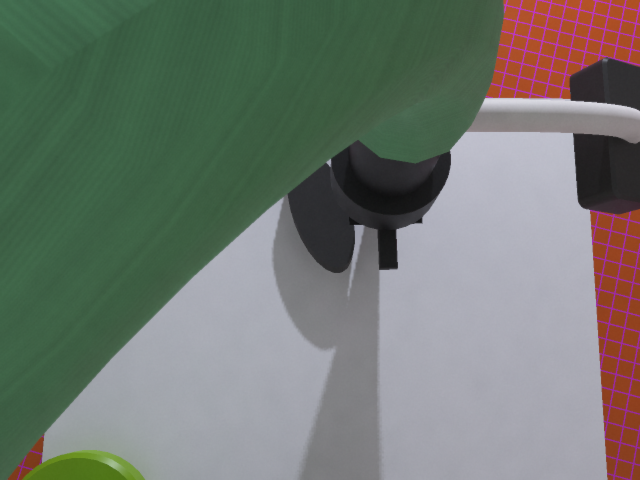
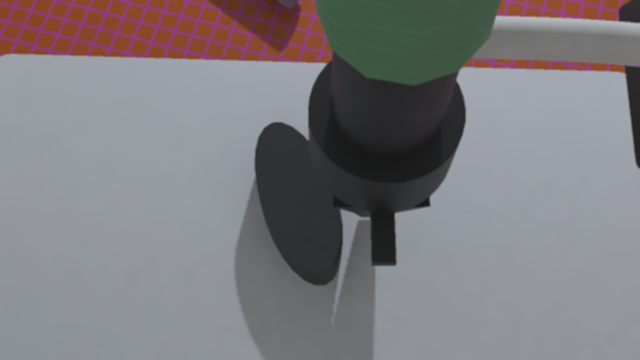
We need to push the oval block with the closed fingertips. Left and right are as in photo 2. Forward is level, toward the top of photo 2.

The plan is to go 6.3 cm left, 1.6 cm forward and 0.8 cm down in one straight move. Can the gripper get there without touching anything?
No.
